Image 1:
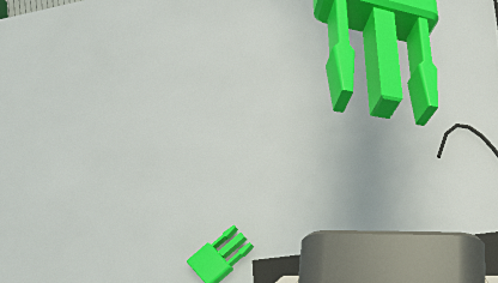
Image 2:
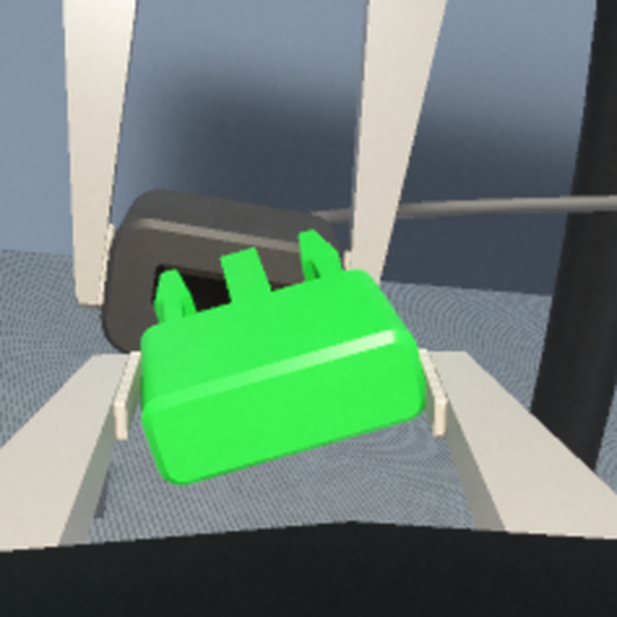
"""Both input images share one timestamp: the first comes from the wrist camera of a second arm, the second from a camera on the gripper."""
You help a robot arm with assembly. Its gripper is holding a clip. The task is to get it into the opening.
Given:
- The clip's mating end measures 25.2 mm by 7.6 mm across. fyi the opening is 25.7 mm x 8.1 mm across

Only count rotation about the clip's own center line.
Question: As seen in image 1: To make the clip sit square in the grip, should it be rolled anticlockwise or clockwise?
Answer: anticlockwise
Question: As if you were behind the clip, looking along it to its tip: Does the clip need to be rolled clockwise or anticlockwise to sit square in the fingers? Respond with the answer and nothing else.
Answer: clockwise
